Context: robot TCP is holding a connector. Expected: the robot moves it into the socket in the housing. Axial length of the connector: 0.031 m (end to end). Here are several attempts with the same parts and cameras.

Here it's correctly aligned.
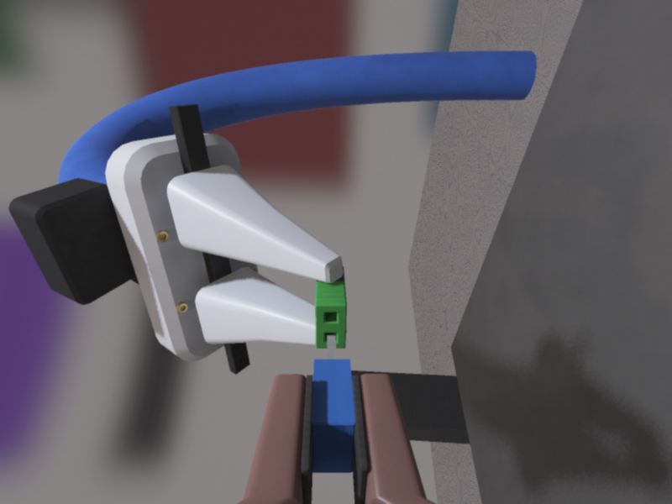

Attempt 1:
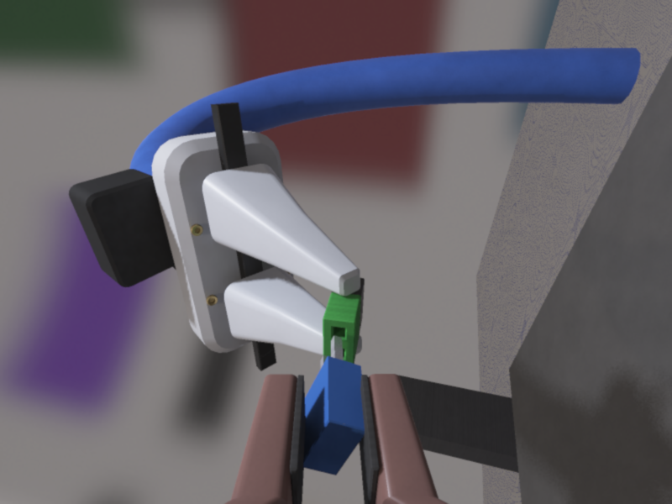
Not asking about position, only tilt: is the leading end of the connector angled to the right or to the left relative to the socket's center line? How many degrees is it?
11.0° left
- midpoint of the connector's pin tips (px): (330, 349)
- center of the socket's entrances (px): (338, 343)
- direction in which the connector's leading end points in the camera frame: [-0.01, -0.47, 0.88]

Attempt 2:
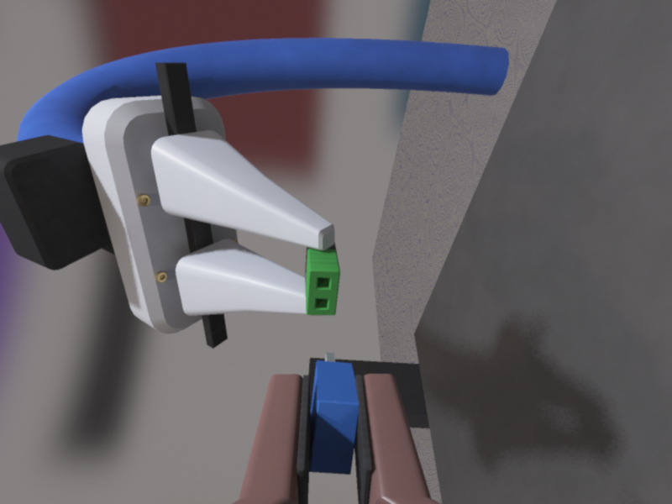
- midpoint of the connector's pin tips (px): (328, 369)
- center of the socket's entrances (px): (322, 294)
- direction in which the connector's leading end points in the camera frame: [-0.05, -0.17, 0.98]

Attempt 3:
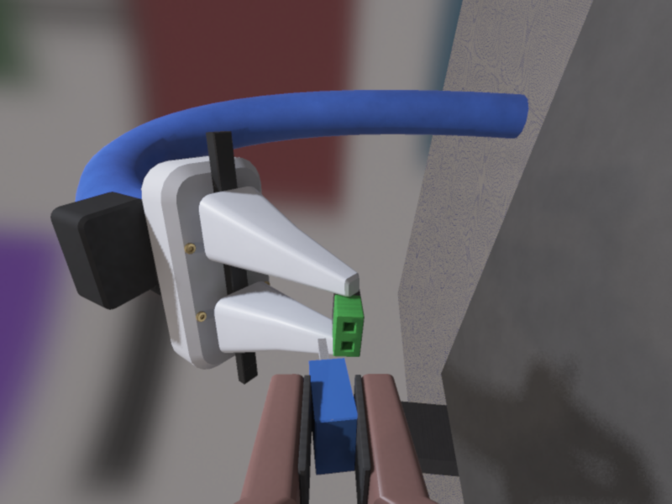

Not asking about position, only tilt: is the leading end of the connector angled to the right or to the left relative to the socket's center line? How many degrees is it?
6.2° left
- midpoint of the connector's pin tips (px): (321, 352)
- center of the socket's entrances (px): (348, 337)
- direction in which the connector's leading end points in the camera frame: [-0.12, -0.42, 0.90]

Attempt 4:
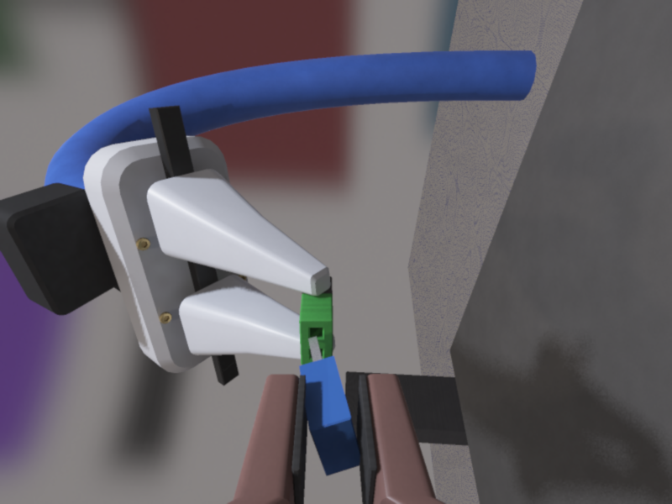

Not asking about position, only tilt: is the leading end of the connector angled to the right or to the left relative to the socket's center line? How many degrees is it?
10.1° left
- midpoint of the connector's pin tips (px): (316, 350)
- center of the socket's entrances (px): (316, 344)
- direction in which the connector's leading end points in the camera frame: [-0.18, -0.46, 0.87]

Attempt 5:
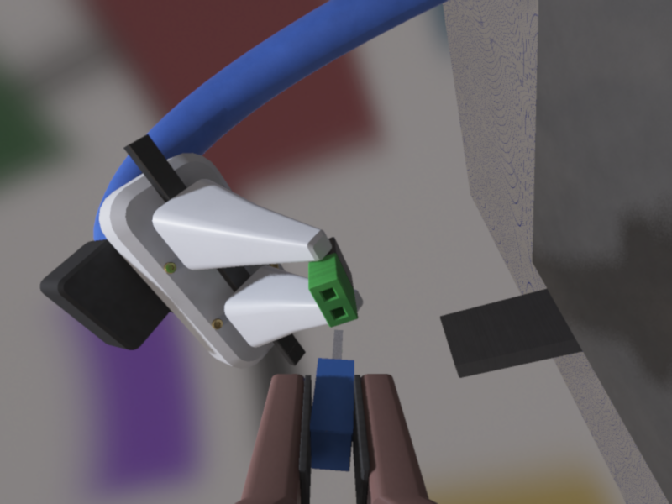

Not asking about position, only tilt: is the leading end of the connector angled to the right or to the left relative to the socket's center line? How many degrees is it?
6.7° right
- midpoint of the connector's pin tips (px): (338, 342)
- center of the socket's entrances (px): (334, 304)
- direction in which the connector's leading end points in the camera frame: [0.07, -0.58, 0.81]

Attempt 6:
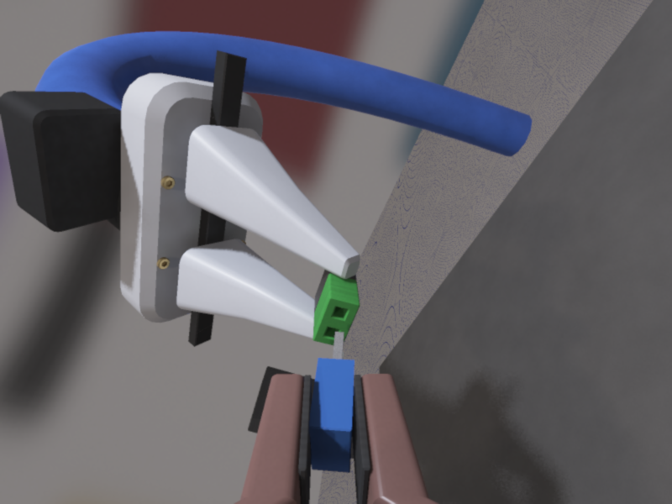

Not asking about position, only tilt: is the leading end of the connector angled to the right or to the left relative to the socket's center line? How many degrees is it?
5.7° right
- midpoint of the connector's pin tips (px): (339, 345)
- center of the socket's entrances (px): (335, 323)
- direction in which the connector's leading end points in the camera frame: [0.09, -0.54, 0.84]

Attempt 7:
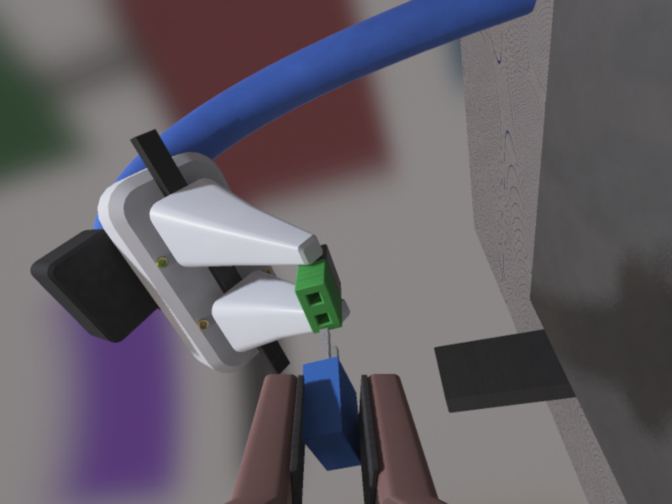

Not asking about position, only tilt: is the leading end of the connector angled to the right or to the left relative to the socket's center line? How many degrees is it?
2.7° left
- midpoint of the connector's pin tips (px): (329, 340)
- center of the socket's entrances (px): (318, 309)
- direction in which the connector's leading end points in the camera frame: [-0.03, -0.62, 0.78]
